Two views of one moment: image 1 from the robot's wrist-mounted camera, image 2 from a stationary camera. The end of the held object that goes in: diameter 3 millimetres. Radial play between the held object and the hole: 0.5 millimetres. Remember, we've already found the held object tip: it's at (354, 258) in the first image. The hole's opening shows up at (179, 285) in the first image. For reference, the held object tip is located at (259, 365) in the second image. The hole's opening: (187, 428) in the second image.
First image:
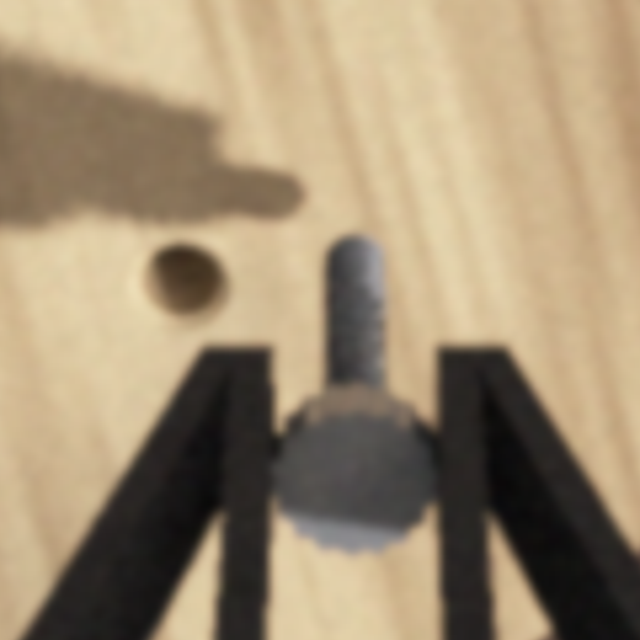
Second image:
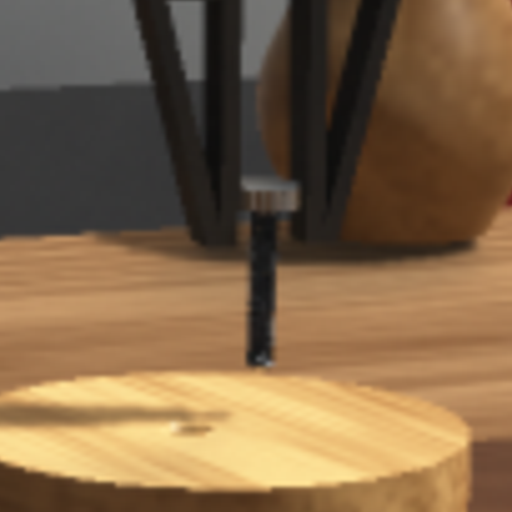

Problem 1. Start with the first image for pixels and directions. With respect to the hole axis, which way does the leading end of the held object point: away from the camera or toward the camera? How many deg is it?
Toward, 1.9°

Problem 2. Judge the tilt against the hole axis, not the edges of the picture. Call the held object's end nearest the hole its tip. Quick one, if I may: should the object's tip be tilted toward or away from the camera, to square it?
Away

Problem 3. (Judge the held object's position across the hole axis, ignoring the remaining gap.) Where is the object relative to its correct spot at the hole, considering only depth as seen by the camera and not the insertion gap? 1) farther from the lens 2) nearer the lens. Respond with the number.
2

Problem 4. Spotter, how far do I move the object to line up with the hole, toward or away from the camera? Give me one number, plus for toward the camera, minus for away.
-4.7 mm
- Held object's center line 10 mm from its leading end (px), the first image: (354, 375)
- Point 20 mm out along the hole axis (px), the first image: (156, 514)
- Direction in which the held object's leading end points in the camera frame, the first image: [0.00, -0.29, 0.96]
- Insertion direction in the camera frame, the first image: [0.00, -0.26, 0.97]
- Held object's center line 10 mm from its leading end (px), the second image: (262, 267)
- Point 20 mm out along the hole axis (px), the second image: (190, 228)
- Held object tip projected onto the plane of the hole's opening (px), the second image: (258, 414)
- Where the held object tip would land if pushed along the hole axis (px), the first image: (354, 207)

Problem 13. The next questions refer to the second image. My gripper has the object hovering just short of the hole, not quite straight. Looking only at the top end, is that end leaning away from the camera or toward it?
Toward the camera.

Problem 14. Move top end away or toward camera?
away
